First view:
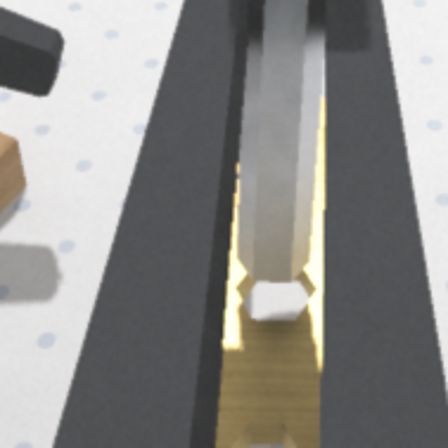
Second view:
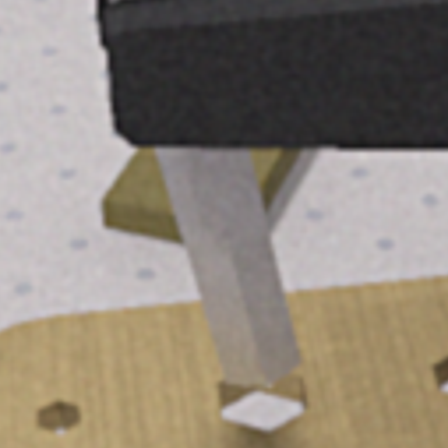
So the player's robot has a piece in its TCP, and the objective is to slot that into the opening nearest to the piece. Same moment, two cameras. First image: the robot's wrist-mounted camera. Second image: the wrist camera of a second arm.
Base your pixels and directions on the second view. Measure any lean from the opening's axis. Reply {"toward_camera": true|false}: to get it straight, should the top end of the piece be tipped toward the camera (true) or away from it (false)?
{"toward_camera": true}
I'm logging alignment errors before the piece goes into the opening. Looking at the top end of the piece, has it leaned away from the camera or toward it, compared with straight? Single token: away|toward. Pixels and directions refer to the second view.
away
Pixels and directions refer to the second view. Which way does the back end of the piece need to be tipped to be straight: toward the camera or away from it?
The back end needs to be tipped toward the camera.
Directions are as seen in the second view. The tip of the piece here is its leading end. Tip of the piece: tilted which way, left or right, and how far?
11° to the right
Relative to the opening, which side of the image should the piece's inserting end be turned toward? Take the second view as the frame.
Left
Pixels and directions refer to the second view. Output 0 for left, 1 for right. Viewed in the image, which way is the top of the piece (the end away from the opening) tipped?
0
